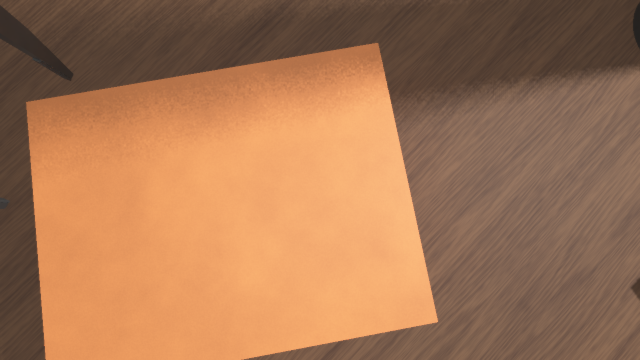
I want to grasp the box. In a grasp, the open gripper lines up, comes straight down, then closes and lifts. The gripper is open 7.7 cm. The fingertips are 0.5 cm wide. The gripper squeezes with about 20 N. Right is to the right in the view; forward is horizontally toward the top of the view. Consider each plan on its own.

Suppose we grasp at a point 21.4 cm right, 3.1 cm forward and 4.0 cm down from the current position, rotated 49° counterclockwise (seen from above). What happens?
It slips out as the fingers close.

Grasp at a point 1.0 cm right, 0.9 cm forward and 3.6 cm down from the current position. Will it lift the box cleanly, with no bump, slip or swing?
No

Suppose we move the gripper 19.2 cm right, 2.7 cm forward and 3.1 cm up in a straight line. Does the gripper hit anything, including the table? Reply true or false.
true
